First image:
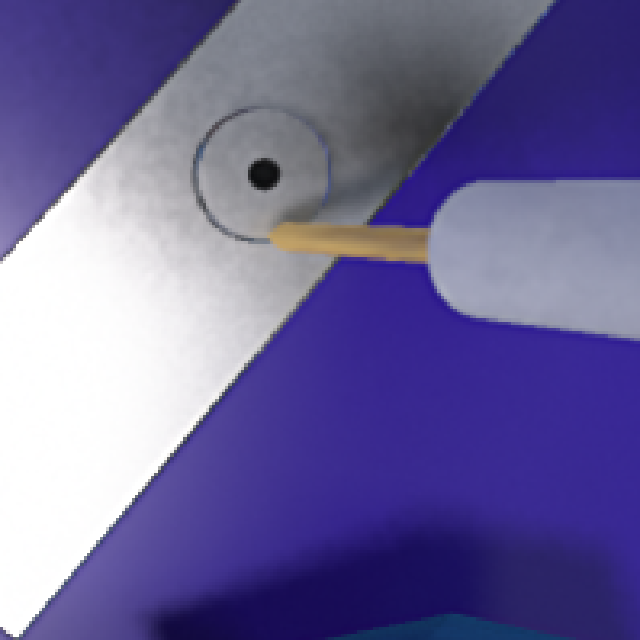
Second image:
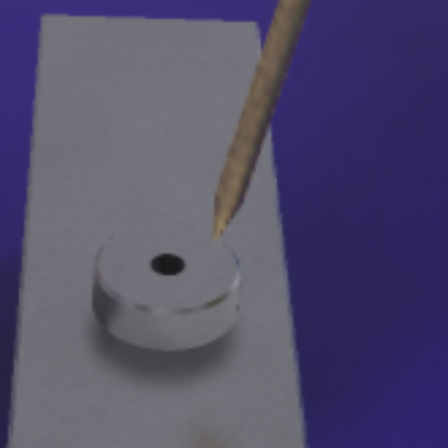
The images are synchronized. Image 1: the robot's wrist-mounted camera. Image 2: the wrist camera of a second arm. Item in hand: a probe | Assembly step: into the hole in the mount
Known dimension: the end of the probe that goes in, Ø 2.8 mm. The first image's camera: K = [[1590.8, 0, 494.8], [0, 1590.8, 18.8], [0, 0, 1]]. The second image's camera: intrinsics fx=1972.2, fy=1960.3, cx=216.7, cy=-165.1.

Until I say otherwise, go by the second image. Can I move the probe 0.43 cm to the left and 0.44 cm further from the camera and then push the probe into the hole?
No. Tilt the probe's rear end 13 deg to the left and 13 deg nearer to the camera, pivoting on its tip. Then make that move, and slide it straight in.
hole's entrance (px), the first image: (264, 174)
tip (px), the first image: (269, 235)
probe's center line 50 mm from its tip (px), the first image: (554, 253)
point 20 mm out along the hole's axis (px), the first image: (285, 170)
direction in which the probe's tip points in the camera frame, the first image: [-0.53, 0.09, 0.84]
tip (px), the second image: (215, 239)
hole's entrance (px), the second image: (167, 264)
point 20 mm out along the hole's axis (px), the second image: (179, 88)
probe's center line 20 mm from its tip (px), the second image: (280, 43)
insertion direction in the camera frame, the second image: [-0.06, 0.91, 0.42]
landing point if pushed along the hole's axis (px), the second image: (210, 296)
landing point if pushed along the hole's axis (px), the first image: (262, 234)

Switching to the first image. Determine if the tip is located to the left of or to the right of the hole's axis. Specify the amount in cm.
left, 0.01 cm
